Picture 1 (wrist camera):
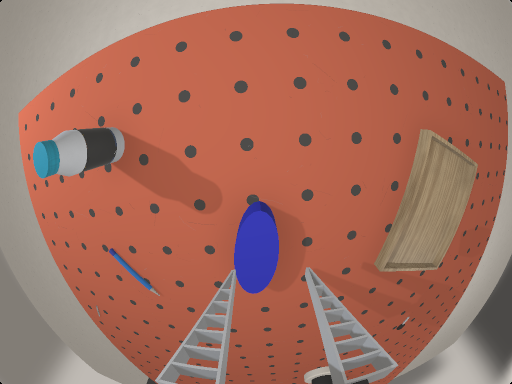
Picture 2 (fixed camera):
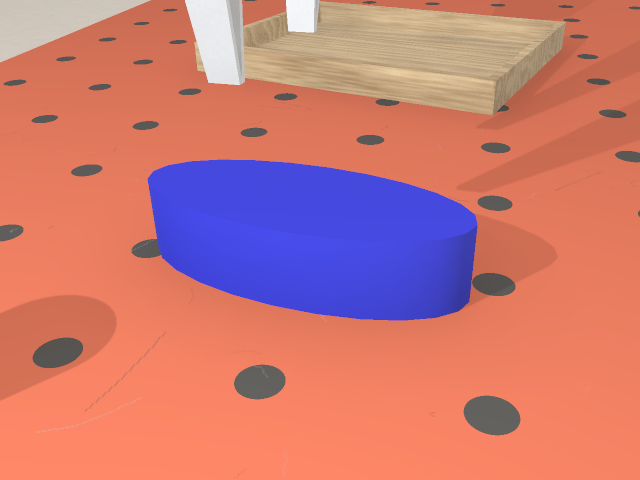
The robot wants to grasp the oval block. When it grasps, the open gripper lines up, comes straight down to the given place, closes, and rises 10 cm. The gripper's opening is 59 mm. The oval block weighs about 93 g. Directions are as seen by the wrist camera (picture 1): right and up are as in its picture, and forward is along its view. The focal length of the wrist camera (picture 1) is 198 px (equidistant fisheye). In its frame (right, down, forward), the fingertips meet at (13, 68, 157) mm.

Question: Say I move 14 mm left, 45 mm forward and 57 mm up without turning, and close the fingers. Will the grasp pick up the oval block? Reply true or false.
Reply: false

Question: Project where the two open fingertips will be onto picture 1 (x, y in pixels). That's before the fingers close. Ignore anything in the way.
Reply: (226, 203) and (283, 202)

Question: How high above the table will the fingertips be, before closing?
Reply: 6 mm
